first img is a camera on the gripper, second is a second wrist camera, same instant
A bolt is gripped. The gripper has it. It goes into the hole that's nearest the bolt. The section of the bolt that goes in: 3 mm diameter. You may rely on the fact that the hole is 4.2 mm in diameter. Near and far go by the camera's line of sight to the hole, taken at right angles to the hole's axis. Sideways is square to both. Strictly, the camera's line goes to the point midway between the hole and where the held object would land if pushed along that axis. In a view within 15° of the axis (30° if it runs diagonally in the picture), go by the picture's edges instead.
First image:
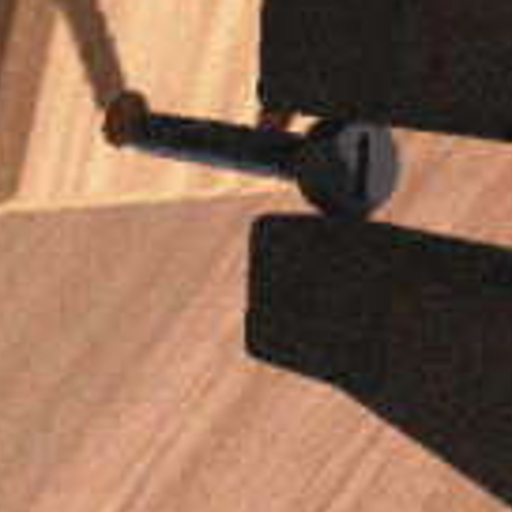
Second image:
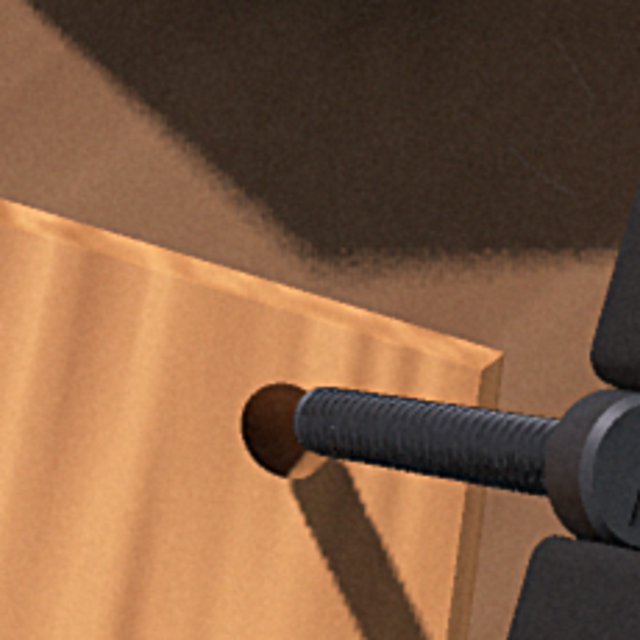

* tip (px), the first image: [146, 132]
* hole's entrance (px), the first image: [125, 119]
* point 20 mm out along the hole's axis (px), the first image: [368, 241]
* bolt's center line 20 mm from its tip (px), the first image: [357, 167]
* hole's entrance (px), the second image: [286, 430]
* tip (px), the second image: [321, 420]
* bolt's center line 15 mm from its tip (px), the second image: [552, 458]
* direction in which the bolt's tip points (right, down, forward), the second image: [-0.33, -0.01, 0.94]
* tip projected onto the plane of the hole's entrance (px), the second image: [297, 433]
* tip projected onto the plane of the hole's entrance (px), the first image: [120, 119]

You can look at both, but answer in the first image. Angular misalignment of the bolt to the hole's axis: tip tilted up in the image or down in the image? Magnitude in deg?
down, 10.3°

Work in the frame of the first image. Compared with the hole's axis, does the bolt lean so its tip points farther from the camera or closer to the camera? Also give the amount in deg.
farther, 17.1°

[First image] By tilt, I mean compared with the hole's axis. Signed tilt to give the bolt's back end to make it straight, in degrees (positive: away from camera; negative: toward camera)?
+17.1°

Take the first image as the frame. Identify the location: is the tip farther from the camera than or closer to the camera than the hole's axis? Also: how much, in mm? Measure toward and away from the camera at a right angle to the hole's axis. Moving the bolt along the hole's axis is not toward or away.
closer, 0.4 mm

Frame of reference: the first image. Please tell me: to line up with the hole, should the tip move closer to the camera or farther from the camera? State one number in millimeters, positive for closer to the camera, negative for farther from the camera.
-0.4

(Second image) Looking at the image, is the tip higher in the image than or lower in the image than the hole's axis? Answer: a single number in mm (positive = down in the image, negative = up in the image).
0.3
